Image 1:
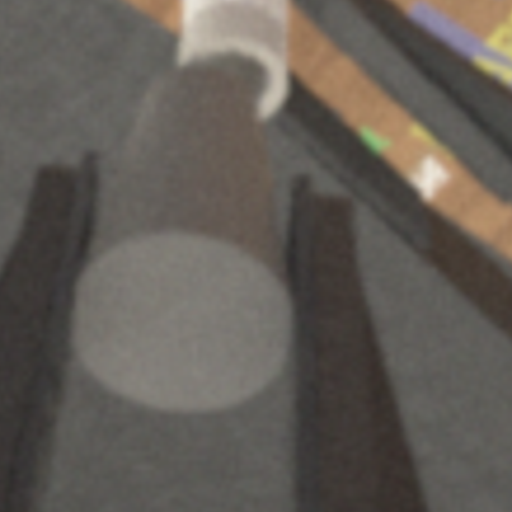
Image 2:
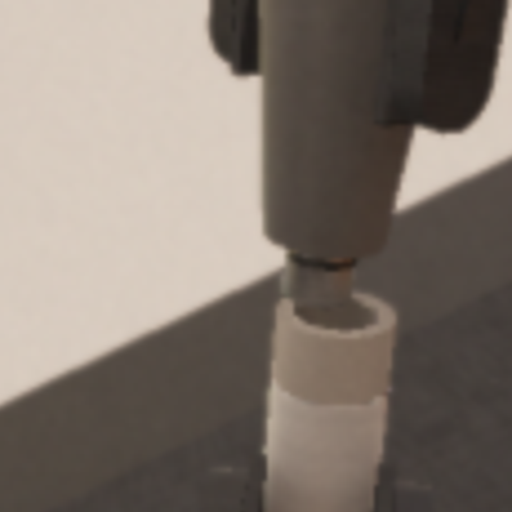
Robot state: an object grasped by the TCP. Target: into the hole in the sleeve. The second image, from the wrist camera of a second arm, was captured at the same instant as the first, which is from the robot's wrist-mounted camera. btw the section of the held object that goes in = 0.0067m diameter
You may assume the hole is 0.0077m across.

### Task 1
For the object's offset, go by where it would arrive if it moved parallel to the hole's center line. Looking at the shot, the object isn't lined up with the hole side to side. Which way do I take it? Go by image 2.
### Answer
Right

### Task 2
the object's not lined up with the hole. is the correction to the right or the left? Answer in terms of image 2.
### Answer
to the right

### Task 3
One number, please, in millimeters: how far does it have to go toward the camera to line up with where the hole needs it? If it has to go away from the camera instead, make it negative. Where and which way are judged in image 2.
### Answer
+2 mm

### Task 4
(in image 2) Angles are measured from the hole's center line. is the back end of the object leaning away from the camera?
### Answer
yes

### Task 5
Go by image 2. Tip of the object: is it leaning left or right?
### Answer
Left.

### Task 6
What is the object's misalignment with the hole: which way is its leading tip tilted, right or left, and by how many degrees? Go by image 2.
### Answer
Left, 2 degrees
